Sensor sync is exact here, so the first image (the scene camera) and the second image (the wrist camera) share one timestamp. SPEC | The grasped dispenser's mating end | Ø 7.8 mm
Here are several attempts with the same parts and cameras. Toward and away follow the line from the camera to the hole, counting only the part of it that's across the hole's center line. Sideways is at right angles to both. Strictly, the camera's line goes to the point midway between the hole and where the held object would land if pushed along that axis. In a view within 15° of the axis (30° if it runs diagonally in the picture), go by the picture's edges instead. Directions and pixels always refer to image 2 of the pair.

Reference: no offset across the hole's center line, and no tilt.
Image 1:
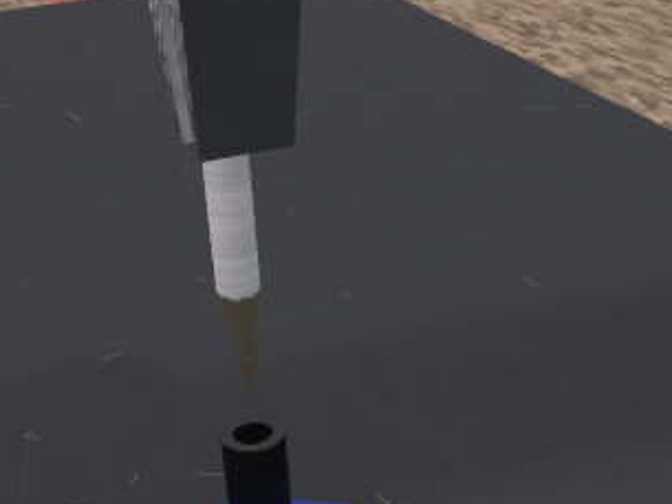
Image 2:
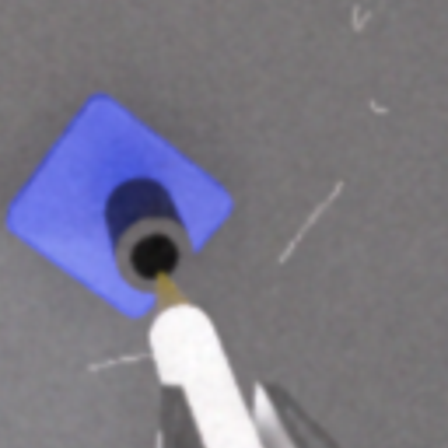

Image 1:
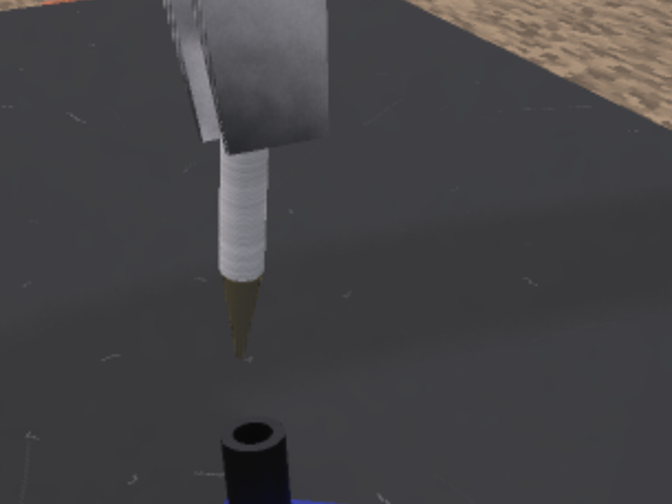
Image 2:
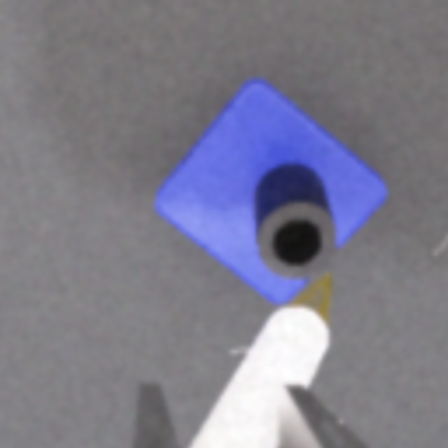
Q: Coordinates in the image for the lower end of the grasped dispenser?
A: (328, 278)
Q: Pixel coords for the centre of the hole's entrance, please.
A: (297, 242)
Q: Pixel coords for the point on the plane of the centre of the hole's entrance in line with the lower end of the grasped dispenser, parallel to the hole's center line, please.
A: (320, 243)
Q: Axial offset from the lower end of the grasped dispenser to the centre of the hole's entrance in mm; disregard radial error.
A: 16.6 mm

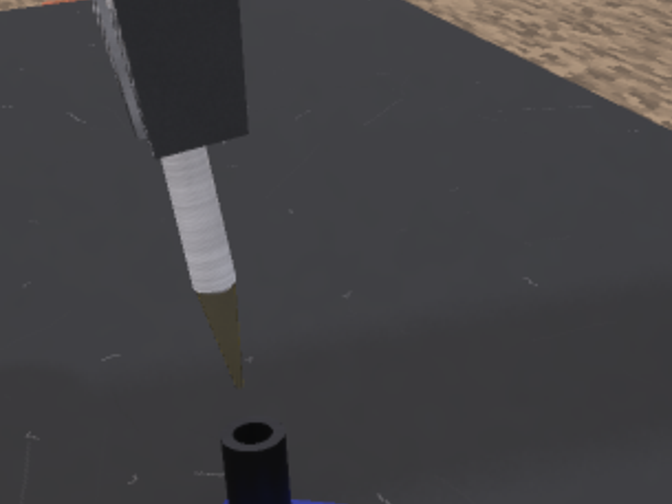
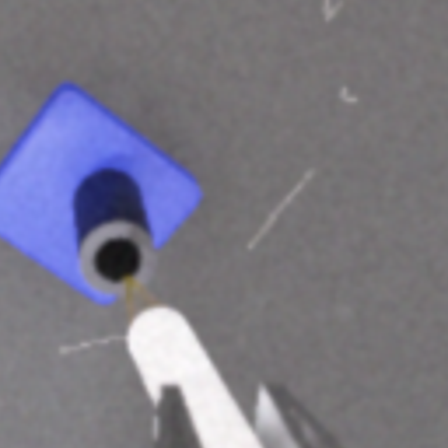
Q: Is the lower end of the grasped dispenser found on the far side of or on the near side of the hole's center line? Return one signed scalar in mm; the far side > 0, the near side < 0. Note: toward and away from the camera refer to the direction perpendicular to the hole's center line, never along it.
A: -1.3
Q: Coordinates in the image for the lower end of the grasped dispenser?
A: (129, 280)
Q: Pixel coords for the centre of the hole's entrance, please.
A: (117, 260)
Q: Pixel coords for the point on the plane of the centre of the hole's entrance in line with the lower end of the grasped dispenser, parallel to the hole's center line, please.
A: (123, 251)
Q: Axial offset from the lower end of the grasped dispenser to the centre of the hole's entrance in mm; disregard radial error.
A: 11.3 mm

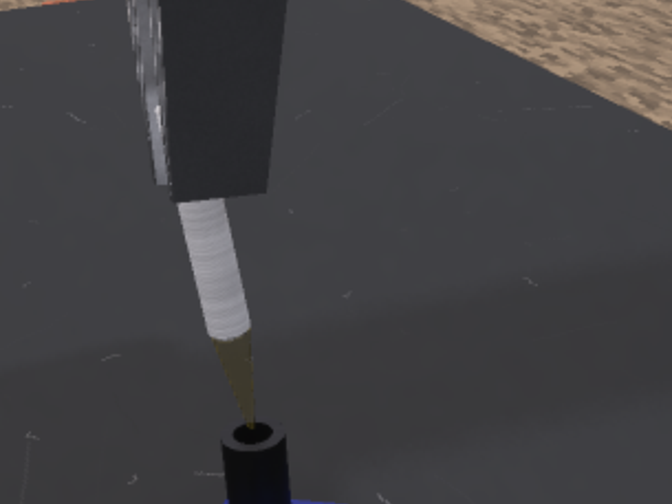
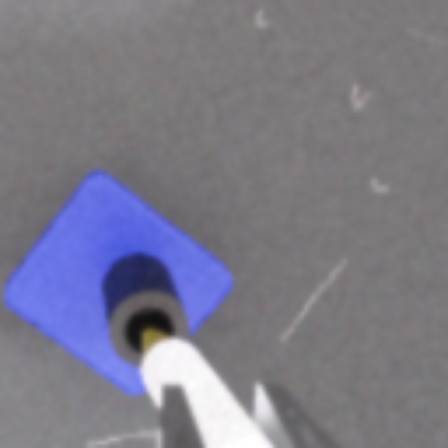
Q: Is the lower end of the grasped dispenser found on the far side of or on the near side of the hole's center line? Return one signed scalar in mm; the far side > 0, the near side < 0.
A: -0.2
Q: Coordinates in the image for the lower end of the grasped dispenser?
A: (149, 333)
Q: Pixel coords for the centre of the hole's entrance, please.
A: (149, 331)
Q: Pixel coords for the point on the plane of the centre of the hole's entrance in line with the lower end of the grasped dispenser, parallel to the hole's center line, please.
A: (148, 330)
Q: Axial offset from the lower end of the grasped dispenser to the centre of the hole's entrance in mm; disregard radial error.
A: 1.7 mm

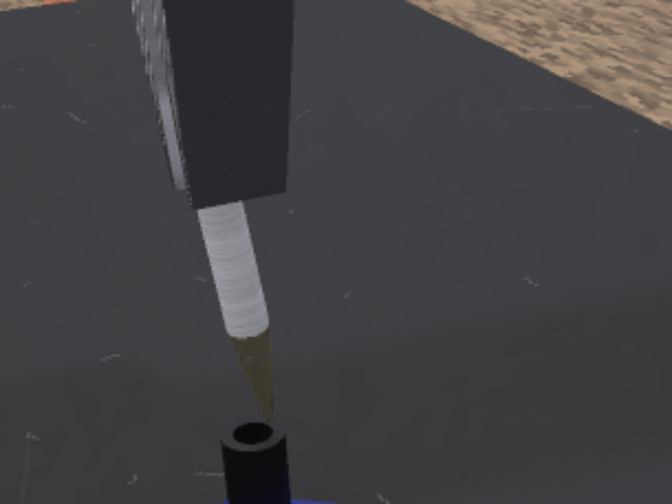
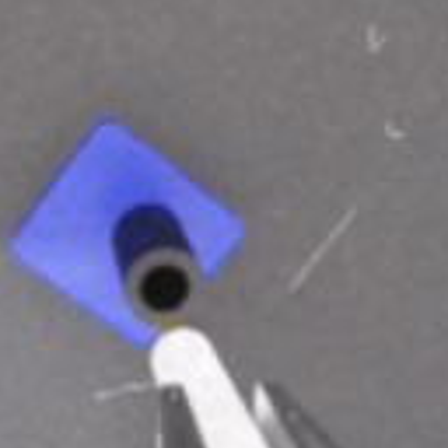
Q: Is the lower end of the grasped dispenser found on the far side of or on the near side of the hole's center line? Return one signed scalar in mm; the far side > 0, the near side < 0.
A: 3.6
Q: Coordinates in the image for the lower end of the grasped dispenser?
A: (162, 316)
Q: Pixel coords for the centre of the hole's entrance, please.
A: (164, 289)
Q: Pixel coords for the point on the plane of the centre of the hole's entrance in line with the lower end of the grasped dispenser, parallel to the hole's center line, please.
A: (161, 311)
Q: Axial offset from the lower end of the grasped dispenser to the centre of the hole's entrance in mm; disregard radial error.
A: 2.1 mm

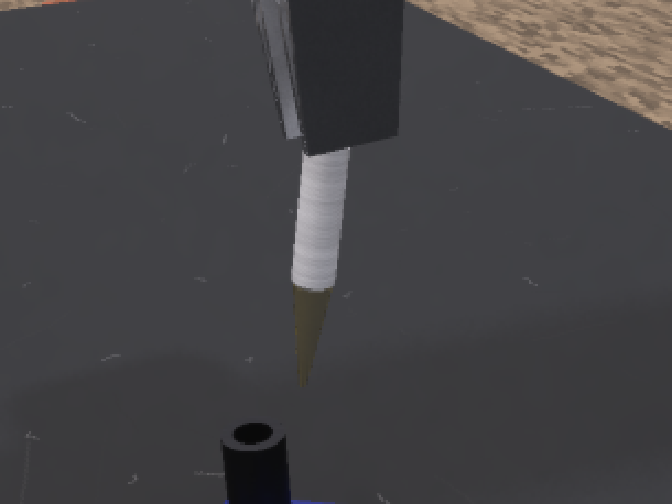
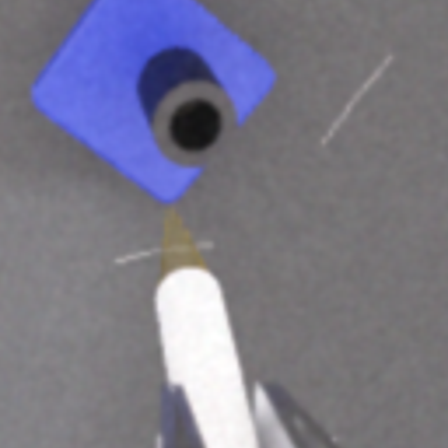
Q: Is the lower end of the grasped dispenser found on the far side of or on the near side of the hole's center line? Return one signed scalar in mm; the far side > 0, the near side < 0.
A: 7.0
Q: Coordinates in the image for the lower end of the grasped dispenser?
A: (171, 212)
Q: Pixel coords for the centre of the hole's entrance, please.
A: (195, 126)
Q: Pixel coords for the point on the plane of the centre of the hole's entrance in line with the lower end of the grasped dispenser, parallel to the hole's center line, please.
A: (162, 189)
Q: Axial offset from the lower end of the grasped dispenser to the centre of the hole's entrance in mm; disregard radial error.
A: 11.1 mm
